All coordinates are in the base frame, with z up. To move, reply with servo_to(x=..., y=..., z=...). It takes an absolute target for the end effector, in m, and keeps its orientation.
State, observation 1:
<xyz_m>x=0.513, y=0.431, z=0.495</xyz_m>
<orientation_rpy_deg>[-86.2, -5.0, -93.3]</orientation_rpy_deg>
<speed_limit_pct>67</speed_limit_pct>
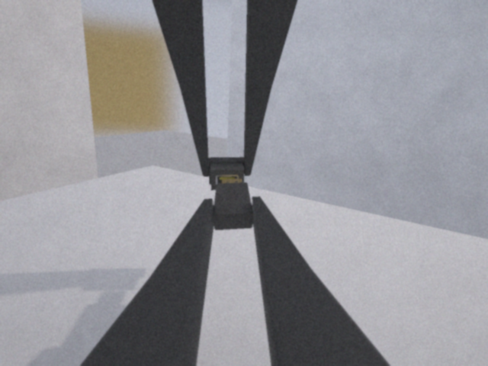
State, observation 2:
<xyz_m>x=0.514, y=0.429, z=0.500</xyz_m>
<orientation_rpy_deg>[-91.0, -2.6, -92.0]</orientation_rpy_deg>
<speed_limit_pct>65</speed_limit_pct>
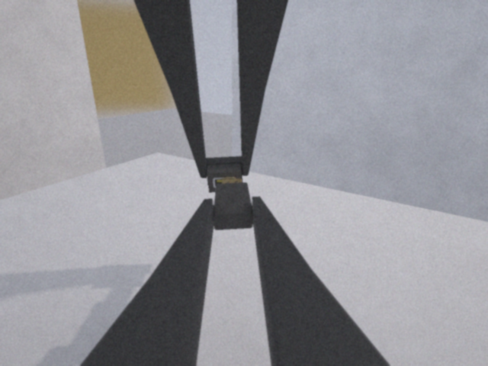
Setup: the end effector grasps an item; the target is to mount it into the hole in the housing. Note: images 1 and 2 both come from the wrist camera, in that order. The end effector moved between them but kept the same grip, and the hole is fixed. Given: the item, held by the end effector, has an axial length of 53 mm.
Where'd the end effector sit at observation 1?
x=0.513, y=0.431, z=0.495
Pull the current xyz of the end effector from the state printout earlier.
x=0.514, y=0.429, z=0.500
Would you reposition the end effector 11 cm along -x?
servo_to(x=0.404, y=0.429, z=0.500)
